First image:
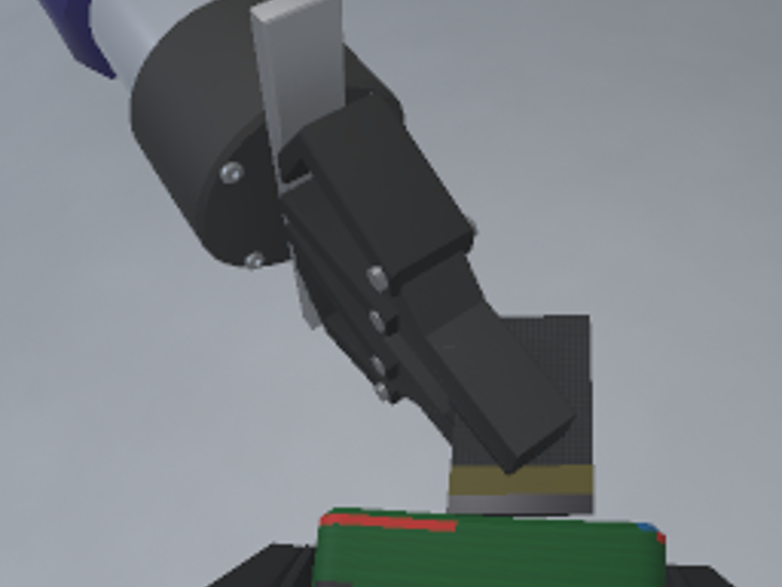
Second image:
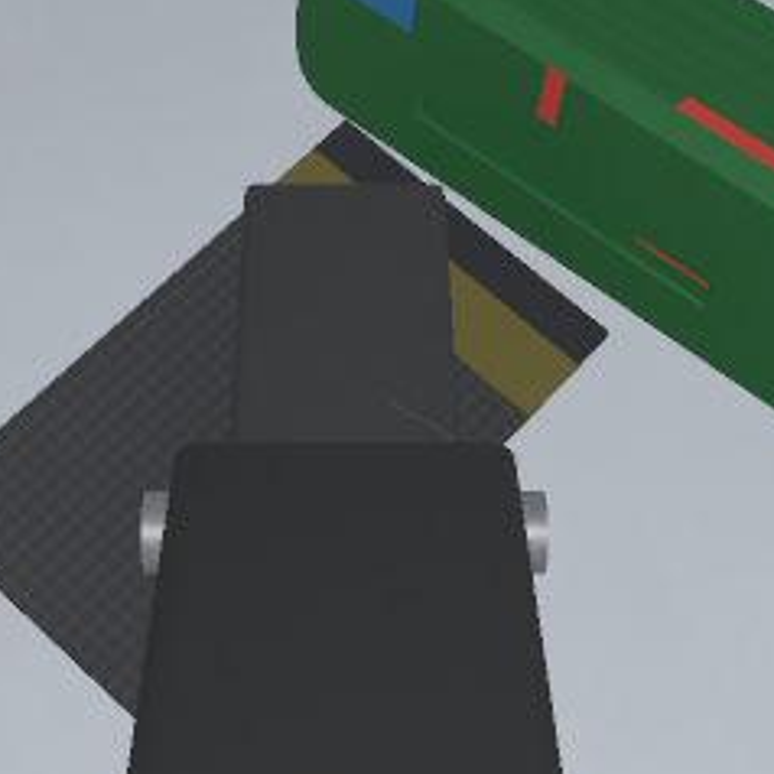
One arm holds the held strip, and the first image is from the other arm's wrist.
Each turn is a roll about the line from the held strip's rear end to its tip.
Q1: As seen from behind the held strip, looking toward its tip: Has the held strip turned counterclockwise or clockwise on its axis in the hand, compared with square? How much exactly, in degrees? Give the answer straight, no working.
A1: clockwise, 14°
